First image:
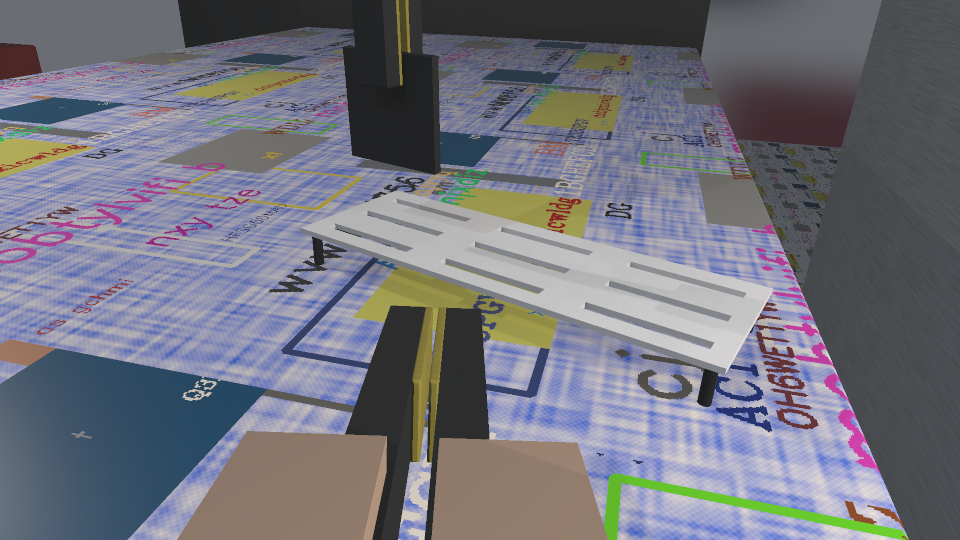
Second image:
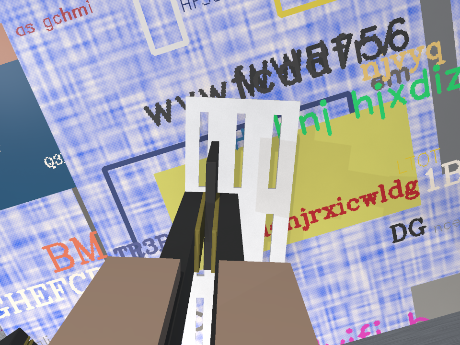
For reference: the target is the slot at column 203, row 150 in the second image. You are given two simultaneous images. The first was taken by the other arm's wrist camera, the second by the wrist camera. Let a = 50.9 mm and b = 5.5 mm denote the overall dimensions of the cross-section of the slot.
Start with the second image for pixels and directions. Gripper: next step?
Tilt the held plate's rear end 2 deg right, pivoting on its leading end. Shift the held plate 7.0 mm left and 11.6 mm toward the top of the picture. Then guide it straight in.
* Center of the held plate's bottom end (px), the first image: (394, 163)
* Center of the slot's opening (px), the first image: (368, 237)
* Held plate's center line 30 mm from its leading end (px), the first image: (391, 97)
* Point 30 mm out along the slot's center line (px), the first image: (366, 177)
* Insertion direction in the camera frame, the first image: [-0.02, 0.90, 0.43]
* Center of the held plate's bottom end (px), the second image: (214, 184)
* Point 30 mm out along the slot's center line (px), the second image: (201, 161)
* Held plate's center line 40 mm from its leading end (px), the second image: (210, 210)
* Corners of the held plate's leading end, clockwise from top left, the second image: (211, 140), (219, 141), (216, 224), (209, 224)
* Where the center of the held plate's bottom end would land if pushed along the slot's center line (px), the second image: (214, 167)
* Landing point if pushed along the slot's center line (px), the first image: (396, 237)

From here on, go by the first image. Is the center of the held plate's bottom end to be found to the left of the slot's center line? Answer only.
No
